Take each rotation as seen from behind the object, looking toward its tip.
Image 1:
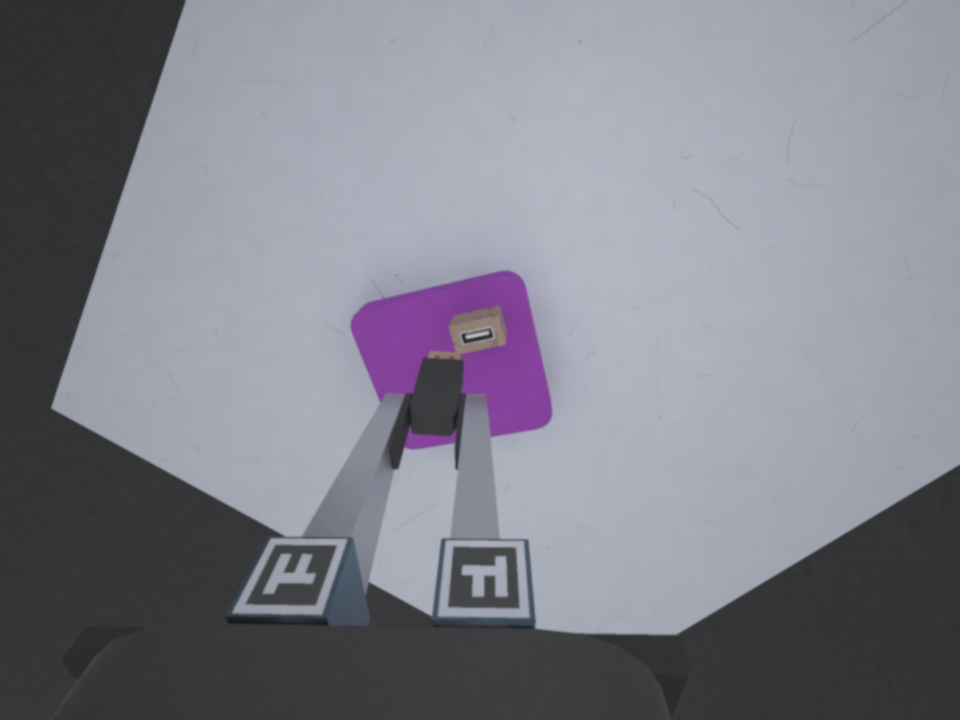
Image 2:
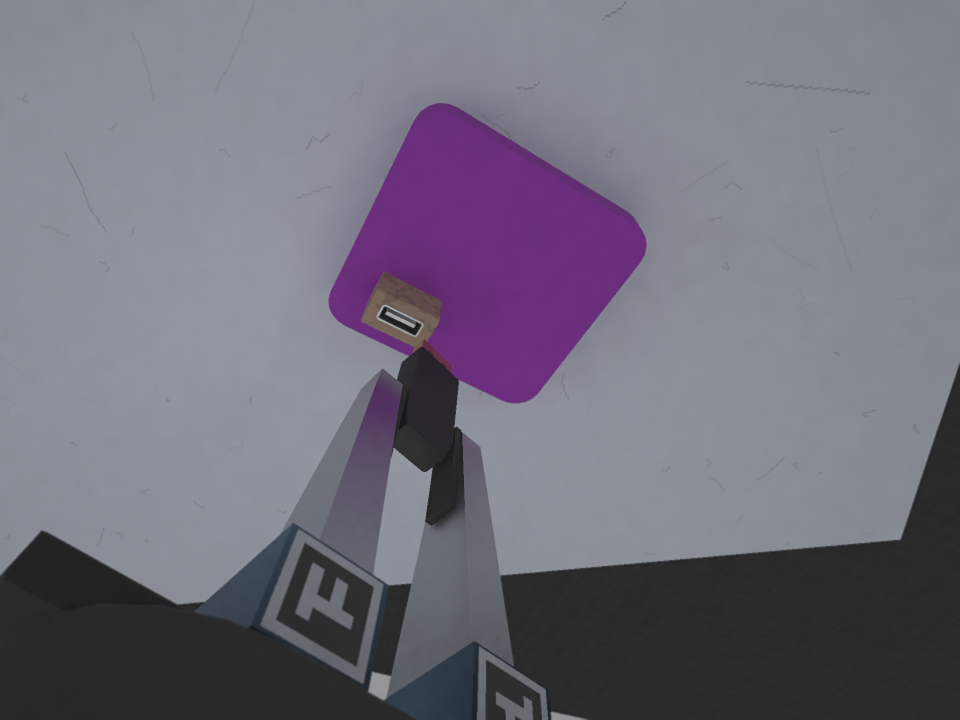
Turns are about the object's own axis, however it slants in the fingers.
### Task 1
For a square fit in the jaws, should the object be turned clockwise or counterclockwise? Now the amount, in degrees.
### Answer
3.4° counterclockwise
